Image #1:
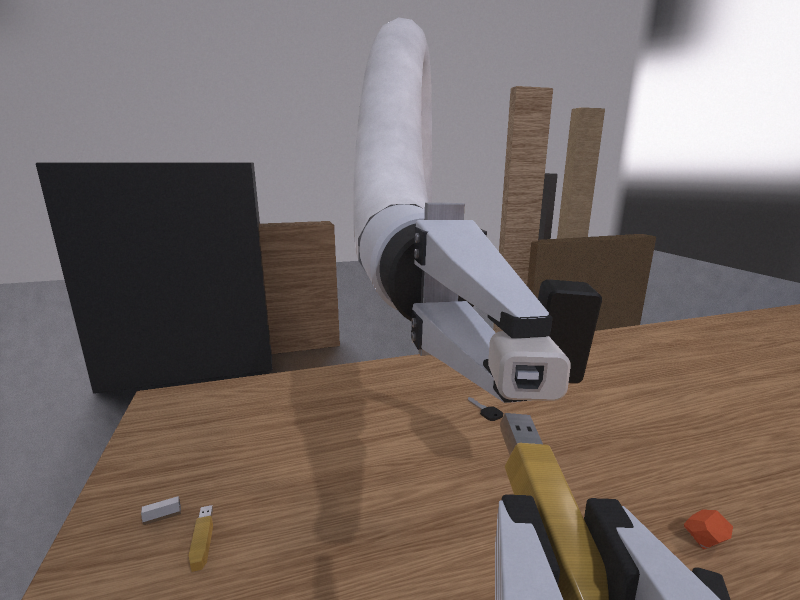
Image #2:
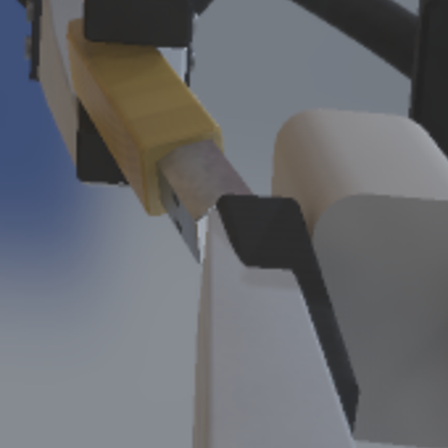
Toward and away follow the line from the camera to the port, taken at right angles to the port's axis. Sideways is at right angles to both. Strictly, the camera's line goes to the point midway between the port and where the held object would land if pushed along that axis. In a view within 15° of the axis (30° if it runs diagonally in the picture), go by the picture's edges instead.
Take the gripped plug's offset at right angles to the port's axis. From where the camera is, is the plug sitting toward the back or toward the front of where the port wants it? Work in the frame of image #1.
back

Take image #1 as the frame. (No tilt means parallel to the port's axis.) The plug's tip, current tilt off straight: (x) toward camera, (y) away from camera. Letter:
x

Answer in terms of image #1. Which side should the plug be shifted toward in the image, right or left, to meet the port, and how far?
Right, 10.1 mm

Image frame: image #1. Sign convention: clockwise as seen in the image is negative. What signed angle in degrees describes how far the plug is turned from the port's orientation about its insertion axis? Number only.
-11
